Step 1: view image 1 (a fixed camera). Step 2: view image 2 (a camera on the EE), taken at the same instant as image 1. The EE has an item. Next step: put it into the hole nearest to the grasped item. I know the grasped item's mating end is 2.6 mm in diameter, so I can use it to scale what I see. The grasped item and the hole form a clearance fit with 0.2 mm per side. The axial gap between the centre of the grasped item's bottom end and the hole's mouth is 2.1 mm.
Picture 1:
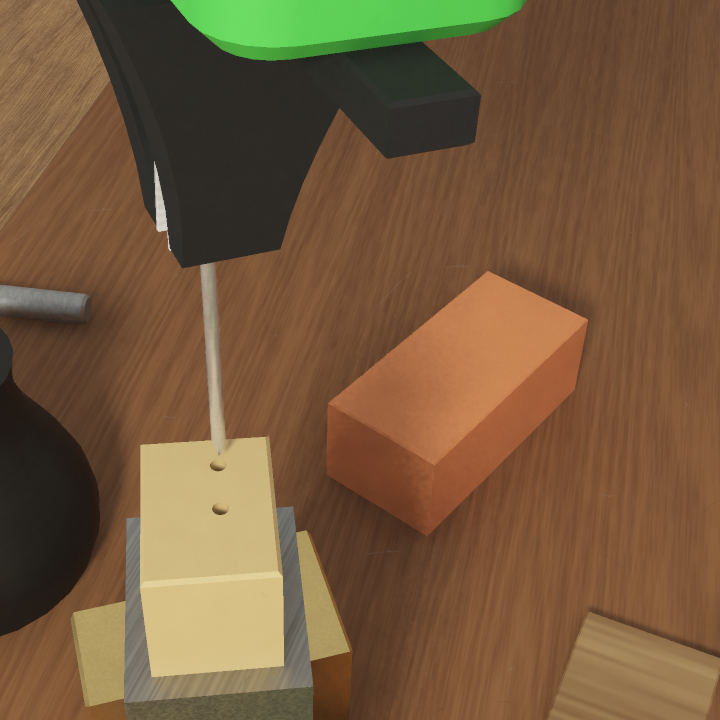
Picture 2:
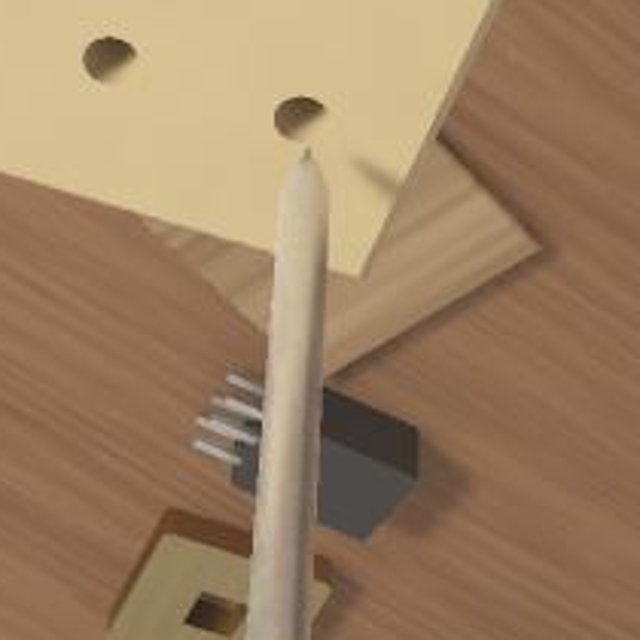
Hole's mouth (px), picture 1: (218,465)
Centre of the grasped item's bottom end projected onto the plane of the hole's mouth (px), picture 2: (310,127)
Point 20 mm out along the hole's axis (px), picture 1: (213,383)
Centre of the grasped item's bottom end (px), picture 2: (308,151)
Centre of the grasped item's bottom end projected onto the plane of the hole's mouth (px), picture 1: (219,462)
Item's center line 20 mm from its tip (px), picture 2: (291,419)
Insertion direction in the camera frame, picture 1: [-0.03, 0.75, 0.67]
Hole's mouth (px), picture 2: (301,119)
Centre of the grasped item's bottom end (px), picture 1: (219,454)
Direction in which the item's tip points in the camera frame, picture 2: [0.05, -0.61, 0.79]
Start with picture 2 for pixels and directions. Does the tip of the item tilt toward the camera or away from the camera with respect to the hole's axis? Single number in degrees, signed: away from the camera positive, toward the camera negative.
0
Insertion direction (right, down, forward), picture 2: [0.05, -0.61, 0.79]
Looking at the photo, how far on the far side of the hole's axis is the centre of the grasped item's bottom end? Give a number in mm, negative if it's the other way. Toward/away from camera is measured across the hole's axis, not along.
+0.5
